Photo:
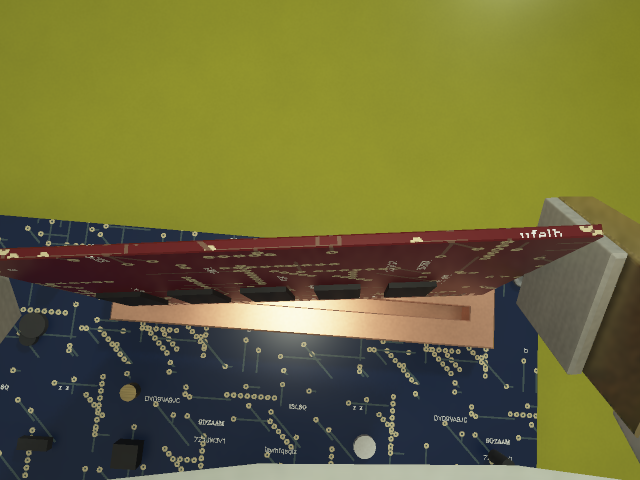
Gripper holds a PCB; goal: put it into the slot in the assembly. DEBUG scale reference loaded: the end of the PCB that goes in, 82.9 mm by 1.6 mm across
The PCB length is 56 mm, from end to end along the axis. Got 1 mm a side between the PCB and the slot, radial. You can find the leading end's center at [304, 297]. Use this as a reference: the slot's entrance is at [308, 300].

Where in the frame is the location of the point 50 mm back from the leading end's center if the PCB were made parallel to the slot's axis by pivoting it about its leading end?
[316, 287]
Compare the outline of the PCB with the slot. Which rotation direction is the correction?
Clockwise
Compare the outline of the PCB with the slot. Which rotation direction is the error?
Counterclockwise
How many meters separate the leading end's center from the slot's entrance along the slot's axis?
Unclear from nearly end-on: about 0.004 to 0.018 m. A side view would help.
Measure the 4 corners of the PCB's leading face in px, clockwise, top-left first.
[141, 299], [472, 288], [473, 295], [141, 306]
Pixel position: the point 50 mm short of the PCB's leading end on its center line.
[269, 253]
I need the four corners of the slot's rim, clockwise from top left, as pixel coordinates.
[142, 280], [469, 306], [469, 320], [140, 294]
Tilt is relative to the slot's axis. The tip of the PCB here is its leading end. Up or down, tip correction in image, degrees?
Up 5°
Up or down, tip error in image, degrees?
Down 5°
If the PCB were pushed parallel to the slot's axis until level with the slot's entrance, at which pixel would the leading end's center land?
[302, 298]
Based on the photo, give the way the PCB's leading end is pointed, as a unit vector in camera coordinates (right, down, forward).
[0.06, 0.24, 0.97]
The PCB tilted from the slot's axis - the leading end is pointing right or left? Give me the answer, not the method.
Right
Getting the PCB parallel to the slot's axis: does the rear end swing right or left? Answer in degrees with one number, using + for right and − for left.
7
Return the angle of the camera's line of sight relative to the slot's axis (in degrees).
3 degrees
